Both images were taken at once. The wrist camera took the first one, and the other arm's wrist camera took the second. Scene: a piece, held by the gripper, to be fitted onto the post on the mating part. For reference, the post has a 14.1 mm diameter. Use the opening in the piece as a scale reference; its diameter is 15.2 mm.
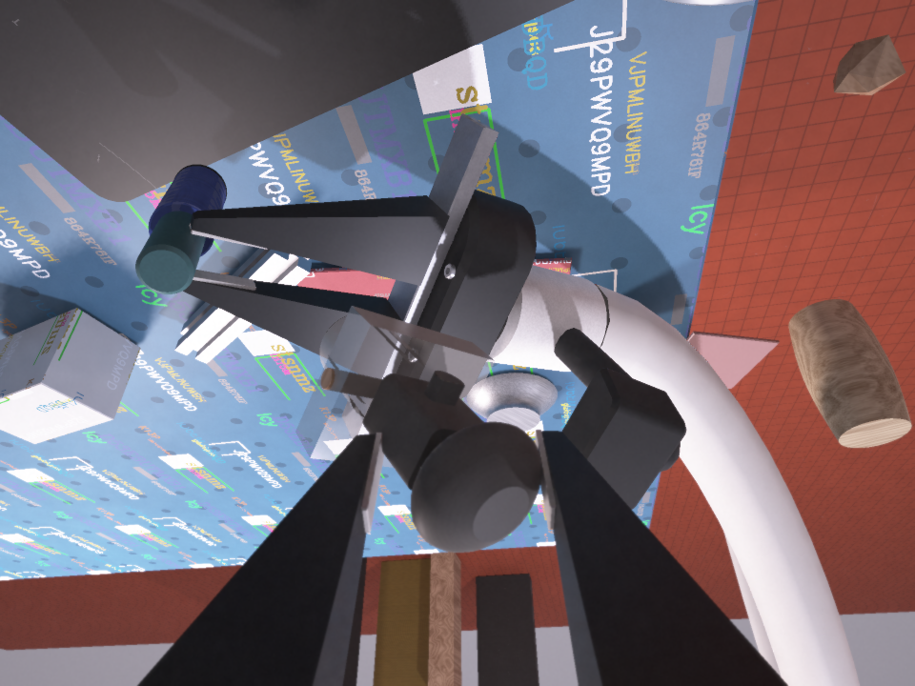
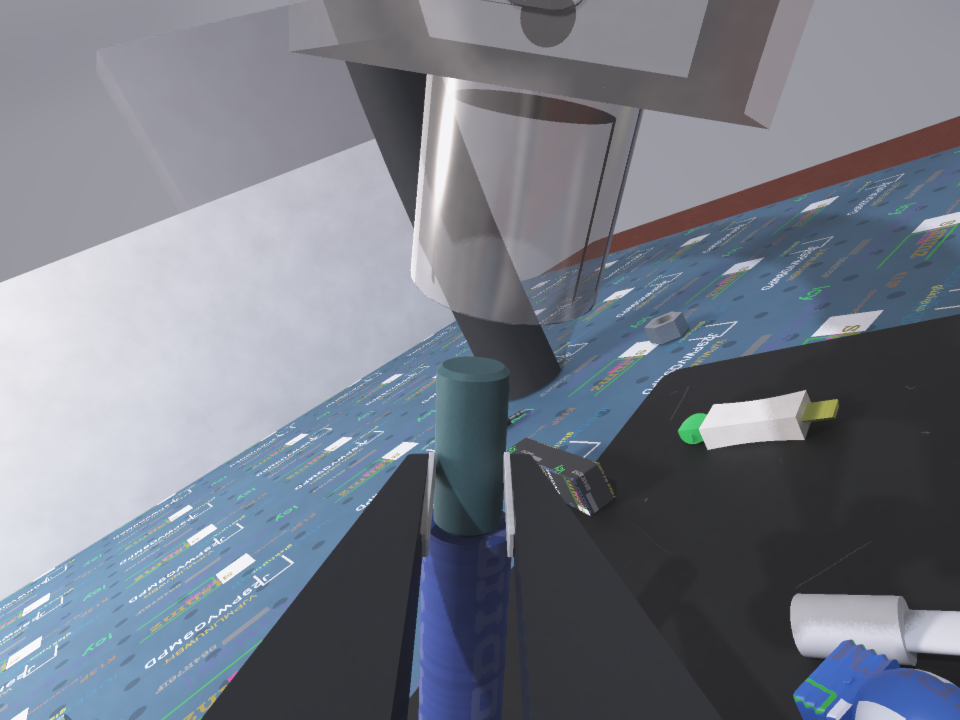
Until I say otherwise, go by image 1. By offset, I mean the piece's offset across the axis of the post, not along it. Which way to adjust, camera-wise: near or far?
Near.

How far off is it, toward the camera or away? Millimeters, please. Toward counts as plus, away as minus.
-6.9 mm

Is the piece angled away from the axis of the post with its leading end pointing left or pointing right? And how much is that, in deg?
15 deg left

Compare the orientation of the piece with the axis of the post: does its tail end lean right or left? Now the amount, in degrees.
15 deg right

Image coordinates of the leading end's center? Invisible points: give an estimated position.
(355,346)

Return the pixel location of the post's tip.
(164,271)

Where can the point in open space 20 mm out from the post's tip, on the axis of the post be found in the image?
(150,302)

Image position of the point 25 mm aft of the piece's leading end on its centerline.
(396,393)

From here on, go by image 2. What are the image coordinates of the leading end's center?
(503,283)

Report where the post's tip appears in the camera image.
(473,365)

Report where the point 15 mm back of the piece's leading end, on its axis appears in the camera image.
(528,134)

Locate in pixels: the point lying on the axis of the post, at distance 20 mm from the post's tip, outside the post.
(477,258)

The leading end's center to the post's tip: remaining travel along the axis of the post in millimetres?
23.4 mm

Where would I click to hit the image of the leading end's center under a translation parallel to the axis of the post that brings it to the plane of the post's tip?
(493,486)

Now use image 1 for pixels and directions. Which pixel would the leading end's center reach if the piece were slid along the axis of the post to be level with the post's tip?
(346,308)
